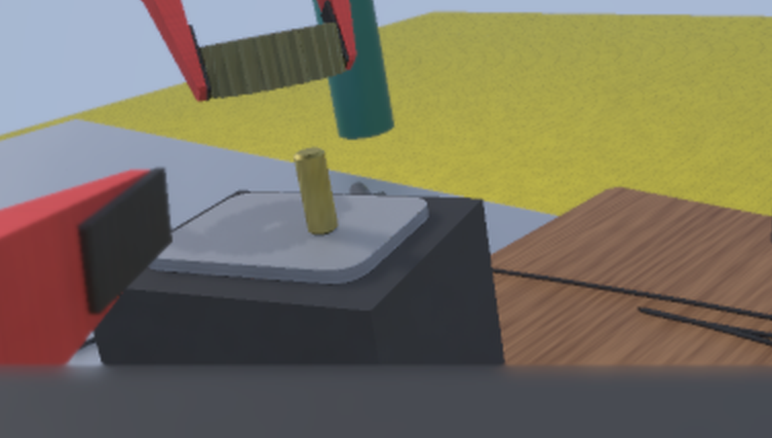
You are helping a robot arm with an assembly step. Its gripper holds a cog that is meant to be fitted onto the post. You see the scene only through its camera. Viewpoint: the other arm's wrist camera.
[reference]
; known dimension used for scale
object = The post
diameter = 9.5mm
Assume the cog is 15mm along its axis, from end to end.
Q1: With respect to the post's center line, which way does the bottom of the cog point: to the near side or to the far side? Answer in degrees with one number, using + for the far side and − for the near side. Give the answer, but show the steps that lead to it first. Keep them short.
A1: If it were straight, the cog would be seen about 79° from end-on
It's seen about 86° from end-on
Its rear end leans 86 - 79 = 7° to the far side, so its bottom points to the near side
So: -7
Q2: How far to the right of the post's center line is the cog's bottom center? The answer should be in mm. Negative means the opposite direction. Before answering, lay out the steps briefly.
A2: Bottom at x=279, y=83, post at x=308, y=151
Gap along the axis ≈ 22.3 mm
Pushed straight on, it lands at x=293, y=155
Its miss has a component of 15.6 px left
Scale that way ≈ 3.39 px/mm
Offset = 15.6 / 3.39 = 4.6 mm
So: -4.6
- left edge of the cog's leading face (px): x=217, y=96
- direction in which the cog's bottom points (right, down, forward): [0.18, 0.97, 0.16]
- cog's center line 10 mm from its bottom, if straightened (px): x=272, y=50
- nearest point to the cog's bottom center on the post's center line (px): x=294, y=80
